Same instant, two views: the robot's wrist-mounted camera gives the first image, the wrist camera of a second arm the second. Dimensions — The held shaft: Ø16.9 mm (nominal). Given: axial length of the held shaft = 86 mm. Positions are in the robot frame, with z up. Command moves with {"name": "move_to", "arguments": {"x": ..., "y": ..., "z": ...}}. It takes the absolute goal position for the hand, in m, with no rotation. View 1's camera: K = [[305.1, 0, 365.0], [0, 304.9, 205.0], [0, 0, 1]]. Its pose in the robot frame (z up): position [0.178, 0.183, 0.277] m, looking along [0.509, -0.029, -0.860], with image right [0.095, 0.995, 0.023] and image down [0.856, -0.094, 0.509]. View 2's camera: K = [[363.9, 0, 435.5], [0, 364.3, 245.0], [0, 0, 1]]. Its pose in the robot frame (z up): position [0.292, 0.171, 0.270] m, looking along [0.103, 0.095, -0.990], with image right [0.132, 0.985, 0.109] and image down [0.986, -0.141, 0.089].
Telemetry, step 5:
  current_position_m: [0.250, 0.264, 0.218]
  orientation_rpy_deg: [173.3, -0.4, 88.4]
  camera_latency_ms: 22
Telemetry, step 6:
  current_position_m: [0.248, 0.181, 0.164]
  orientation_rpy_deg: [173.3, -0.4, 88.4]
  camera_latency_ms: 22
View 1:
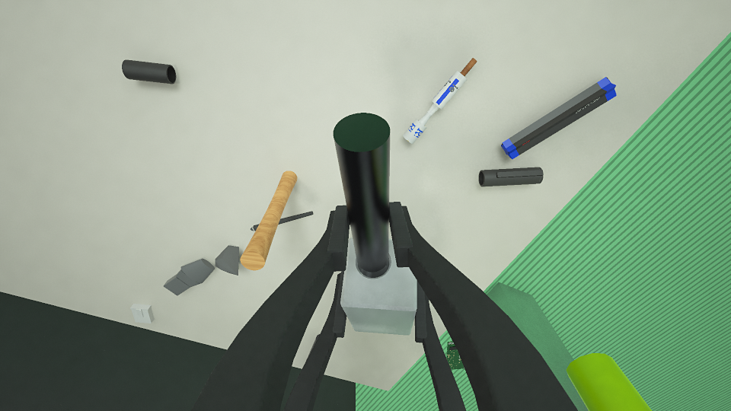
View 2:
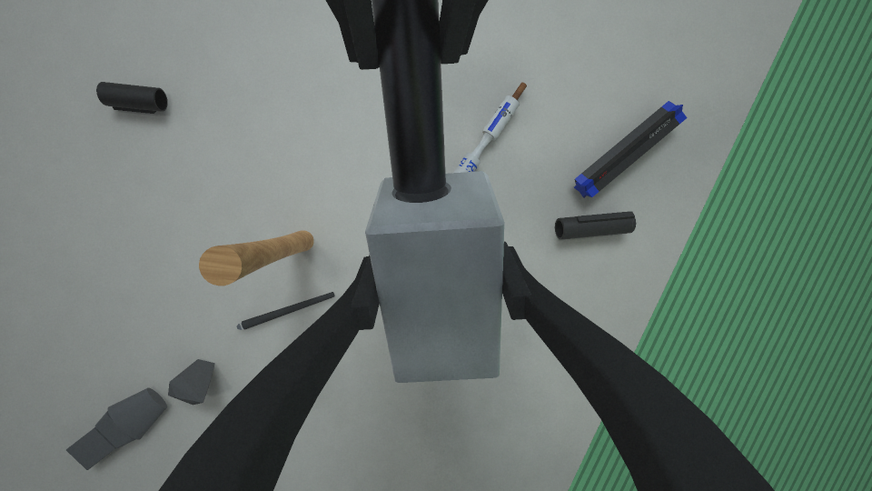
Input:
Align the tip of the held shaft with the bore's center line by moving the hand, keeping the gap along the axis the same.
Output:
{"name": "move_to", "arguments": {"x": 0.249, "y": 0.181, "z": 0.166}}
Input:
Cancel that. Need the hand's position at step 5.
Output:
[0.250, 0.264, 0.218]
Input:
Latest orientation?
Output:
[173.3, -0.4, 88.4]
